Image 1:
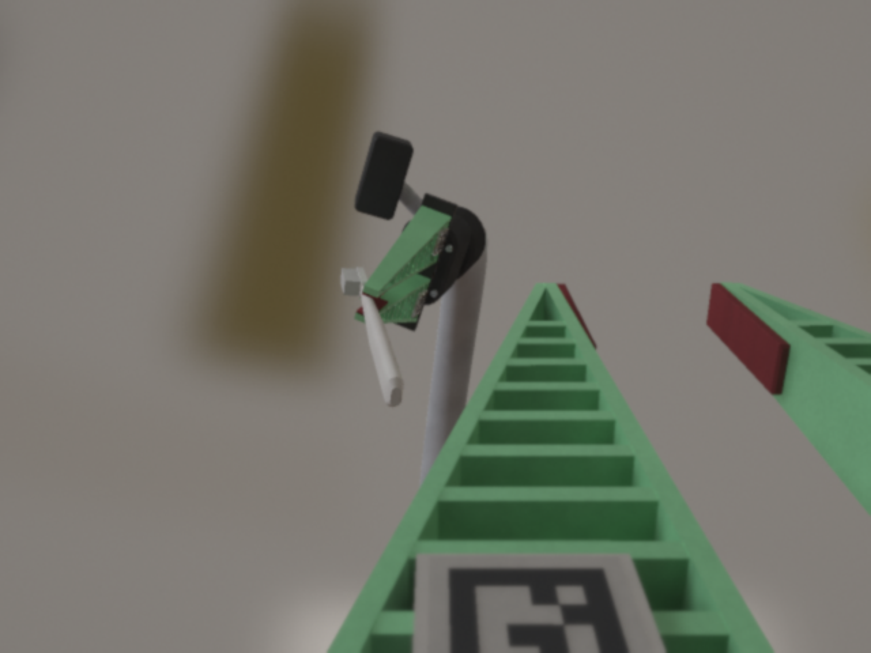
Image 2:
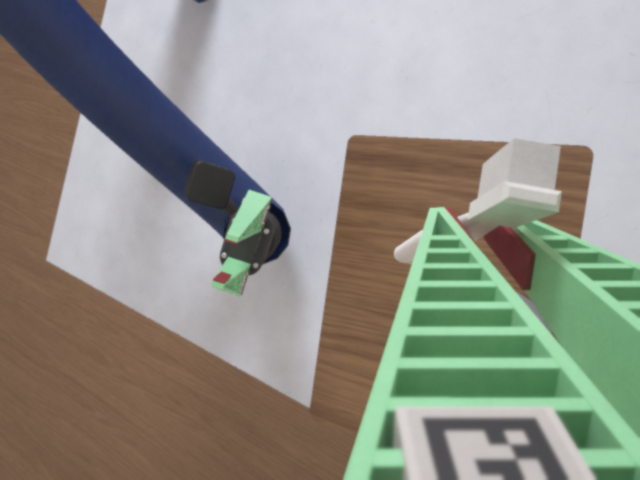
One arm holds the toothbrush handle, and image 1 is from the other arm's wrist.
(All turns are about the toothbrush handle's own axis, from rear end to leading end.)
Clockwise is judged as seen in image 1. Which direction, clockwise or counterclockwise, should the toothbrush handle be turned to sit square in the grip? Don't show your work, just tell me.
Clockwise
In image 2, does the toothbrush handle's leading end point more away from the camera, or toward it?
Away
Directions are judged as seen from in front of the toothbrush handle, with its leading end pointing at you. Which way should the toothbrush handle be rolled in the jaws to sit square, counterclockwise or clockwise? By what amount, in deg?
10° clockwise
